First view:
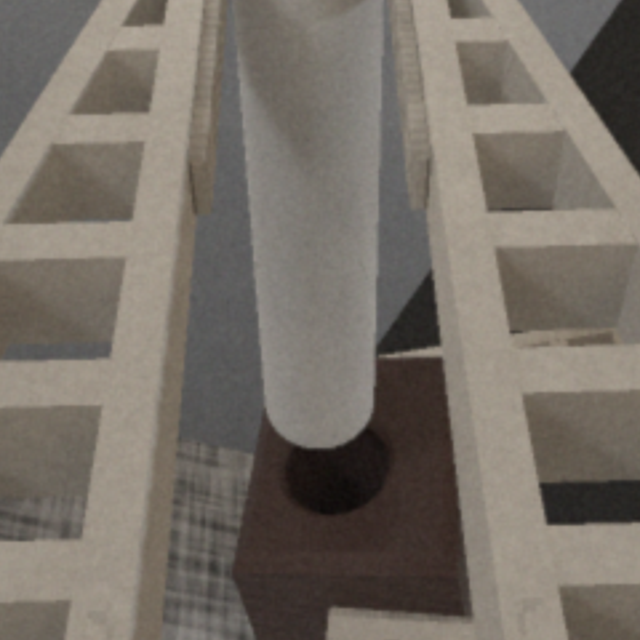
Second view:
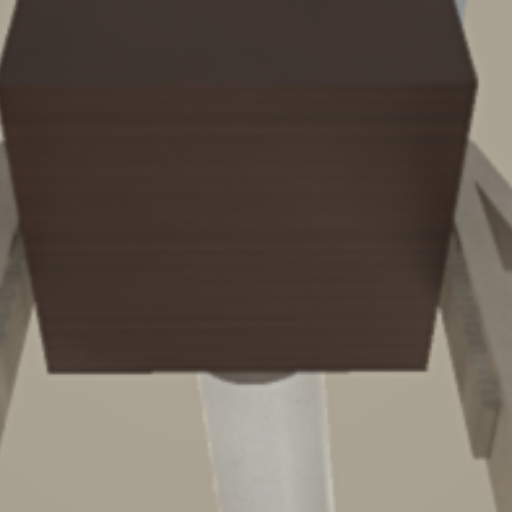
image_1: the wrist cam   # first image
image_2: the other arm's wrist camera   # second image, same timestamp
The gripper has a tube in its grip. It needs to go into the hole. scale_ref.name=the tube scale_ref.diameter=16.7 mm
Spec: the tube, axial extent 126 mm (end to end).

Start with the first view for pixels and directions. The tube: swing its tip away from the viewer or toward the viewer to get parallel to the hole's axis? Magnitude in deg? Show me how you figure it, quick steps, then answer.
If it were straight, the tube would be seen about 40° from end-on
It's seen about 32° from end-on
Its rear end leans 40 - 32 = 8° toward the viewer, so its tip points away from the viewer
Answer: Toward, 8°
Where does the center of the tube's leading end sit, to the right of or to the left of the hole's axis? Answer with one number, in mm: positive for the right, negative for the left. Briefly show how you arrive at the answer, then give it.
Tip at (319, 397), hole at (335, 461)
Gap along the axis ≈ 15.5 mm
Pushed straight in, it lands at (336, 461)
Its miss has a component of 0.7 px to the right
Scale that way ≈ 6.27 px/mm
Offset = 0.7 / 6.27 = 0.1 mm
Answer: 0.1
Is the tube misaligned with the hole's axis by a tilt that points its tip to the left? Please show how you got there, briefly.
Tip at (319, 397)
50 mm back along its center line: (313, 172)
If it were straight, that would be at (252, 145)
The difference has a component of 50.9 px to the right
At about 7.8 px/mm, that's 50.9 / 7.8 = 6.5 mm
Its rear end leans asin(6.5 / 50) = 7° that way, so its tip points to the left
Answer: Yes
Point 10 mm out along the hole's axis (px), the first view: (324, 421)
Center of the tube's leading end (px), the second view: (257, 341)
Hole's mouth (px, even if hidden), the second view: (258, 255)
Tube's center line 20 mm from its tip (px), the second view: (270, 452)
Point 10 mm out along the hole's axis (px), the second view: (257, 312)
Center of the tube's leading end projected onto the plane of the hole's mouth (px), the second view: (258, 256)
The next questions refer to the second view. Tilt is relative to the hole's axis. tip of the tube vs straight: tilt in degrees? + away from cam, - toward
+10°
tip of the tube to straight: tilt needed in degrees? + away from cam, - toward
-10°
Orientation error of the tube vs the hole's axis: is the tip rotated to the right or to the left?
Left
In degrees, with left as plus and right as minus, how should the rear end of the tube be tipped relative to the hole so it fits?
+6°
